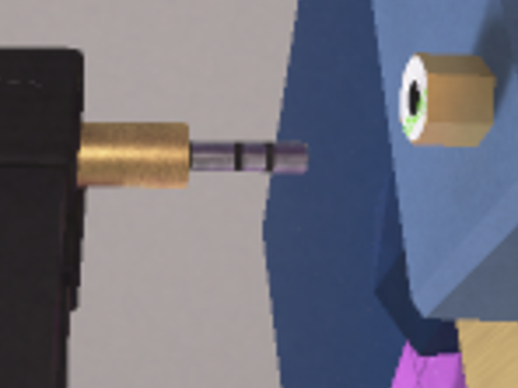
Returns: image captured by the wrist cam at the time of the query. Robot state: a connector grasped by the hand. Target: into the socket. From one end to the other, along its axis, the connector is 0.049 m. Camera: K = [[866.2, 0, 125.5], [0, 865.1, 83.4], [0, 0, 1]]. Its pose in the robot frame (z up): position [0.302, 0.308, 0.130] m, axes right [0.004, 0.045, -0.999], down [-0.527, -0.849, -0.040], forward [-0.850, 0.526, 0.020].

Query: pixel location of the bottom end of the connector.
[308, 157]
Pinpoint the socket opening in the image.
[413, 98]
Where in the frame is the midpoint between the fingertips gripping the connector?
[18, 123]
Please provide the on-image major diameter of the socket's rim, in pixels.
37 px
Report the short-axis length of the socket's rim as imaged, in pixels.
12 px
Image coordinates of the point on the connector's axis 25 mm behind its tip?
[91, 154]
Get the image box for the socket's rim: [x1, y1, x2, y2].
[408, 80, 419, 117]
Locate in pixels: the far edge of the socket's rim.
[408, 99]
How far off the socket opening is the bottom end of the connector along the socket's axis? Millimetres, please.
11 mm
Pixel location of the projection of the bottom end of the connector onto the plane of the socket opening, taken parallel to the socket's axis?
[401, 161]
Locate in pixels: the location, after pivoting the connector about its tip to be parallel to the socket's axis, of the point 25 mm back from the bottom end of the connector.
[91, 148]
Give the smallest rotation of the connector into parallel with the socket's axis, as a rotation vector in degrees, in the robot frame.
[-2, 0, 0]
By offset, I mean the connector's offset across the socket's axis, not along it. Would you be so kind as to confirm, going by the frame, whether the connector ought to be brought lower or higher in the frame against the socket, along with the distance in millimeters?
Higher, 7 mm
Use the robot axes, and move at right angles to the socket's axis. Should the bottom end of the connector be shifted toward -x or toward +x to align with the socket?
+x
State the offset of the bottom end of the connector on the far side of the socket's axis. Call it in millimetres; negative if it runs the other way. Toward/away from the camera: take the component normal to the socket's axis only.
+4
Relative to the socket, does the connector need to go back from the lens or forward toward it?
Forward toward the lens, 4 mm.
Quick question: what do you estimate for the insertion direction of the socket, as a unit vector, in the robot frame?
[0.00, 0.00, -1.00]
